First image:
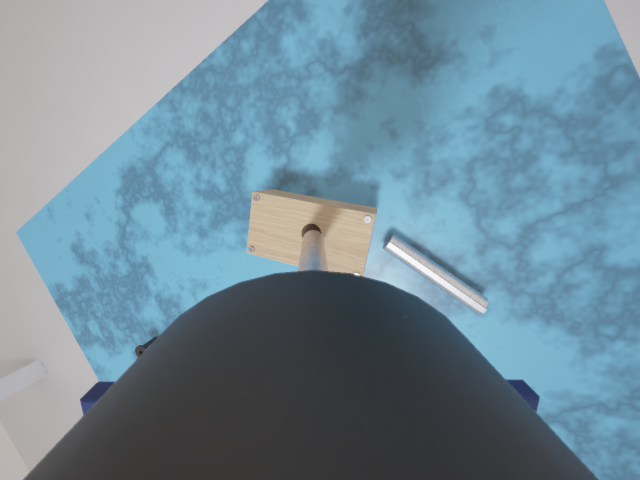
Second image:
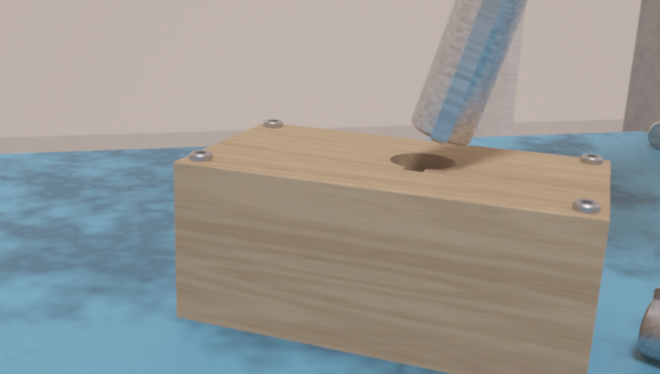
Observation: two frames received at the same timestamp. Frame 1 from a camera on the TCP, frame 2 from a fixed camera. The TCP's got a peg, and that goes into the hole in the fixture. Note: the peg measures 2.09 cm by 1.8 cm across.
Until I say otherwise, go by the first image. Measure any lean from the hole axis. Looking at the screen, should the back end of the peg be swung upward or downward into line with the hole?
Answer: upward
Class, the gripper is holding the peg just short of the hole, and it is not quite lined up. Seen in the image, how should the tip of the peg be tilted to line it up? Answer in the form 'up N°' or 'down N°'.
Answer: down 2°
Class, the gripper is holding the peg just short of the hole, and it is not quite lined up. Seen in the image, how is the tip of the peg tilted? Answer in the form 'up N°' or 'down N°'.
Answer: up 2°
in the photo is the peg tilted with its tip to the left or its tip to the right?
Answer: left
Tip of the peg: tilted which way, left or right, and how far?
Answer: 16° to the left
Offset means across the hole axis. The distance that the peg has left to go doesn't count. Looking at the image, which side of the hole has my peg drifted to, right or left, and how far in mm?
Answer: Right, 4 mm
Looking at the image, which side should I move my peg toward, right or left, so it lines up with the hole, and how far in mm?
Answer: Left, 4 mm
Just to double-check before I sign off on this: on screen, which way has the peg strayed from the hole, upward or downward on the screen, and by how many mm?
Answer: Downward, 3 mm
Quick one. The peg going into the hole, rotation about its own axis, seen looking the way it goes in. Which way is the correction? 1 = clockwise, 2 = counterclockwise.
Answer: 1
